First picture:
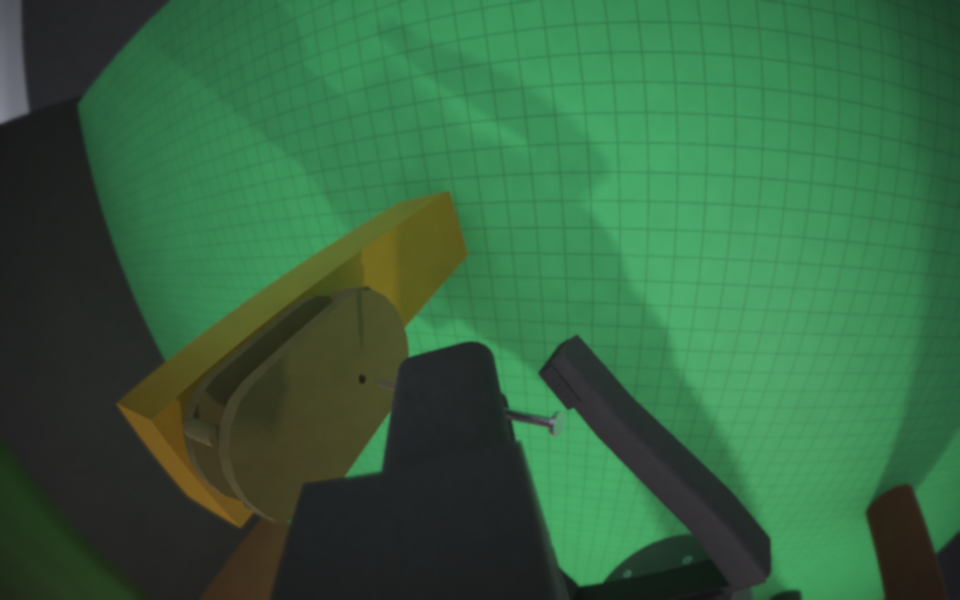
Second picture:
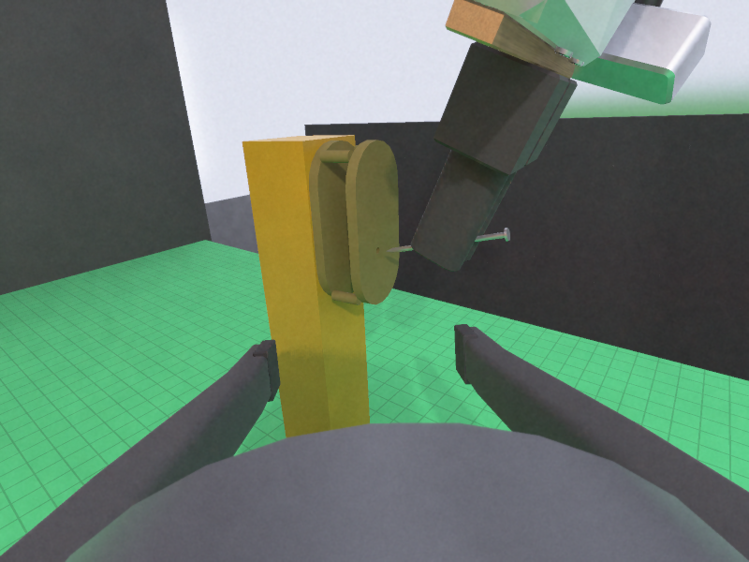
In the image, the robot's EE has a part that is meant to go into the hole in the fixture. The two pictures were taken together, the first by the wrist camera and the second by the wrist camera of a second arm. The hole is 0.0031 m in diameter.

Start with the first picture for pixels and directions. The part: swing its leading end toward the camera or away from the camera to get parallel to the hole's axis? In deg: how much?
Toward, 11.2°
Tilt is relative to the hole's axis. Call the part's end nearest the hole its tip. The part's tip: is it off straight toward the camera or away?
Away, by 11.2°.
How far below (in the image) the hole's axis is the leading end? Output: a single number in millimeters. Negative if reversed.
+0.4
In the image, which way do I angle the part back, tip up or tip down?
Tip down
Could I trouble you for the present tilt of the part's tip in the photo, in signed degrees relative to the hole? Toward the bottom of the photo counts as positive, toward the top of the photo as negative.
-8.7°
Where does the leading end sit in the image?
(374, 380)
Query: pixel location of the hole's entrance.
(362, 378)
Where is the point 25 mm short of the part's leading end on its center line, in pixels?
(442, 398)
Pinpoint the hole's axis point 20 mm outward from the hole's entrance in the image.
(421, 380)
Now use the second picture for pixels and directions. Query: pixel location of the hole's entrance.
(377, 250)
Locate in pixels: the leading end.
(386, 251)
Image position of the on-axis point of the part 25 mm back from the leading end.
(436, 244)
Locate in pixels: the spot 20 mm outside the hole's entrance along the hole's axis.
(417, 256)
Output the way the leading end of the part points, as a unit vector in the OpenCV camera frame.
[-0.83, 0.08, 0.55]
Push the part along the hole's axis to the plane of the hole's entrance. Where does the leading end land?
(377, 250)
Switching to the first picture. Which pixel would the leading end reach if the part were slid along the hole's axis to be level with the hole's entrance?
(362, 380)
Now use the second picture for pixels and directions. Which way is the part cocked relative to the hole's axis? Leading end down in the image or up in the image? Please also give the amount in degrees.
Down, 13.4°
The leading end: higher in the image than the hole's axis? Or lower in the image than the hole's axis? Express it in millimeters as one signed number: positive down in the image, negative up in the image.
-0.2
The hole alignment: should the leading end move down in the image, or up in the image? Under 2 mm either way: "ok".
ok
